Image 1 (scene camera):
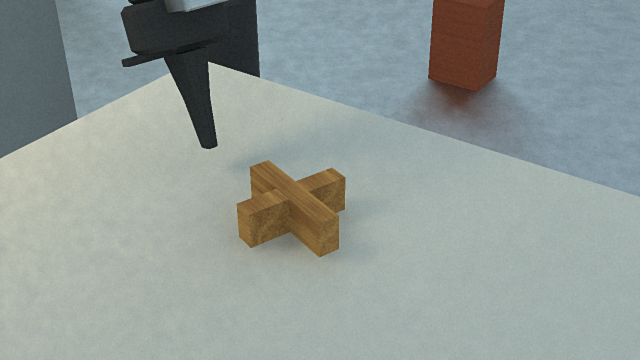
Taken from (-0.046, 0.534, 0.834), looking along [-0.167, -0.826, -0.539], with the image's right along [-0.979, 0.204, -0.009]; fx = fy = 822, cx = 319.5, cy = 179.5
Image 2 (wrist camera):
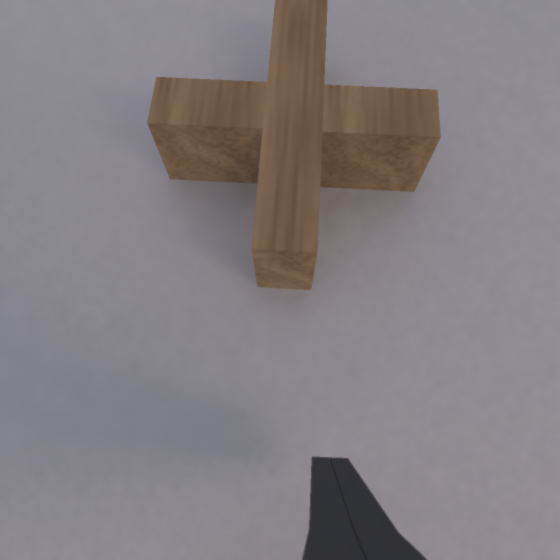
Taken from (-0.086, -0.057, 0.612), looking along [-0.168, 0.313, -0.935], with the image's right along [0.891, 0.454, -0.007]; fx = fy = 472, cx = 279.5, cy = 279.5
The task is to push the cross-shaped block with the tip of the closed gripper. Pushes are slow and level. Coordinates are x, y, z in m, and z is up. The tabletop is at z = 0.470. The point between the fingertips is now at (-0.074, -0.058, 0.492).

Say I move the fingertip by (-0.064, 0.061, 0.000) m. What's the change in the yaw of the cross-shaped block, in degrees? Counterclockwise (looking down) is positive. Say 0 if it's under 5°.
-21
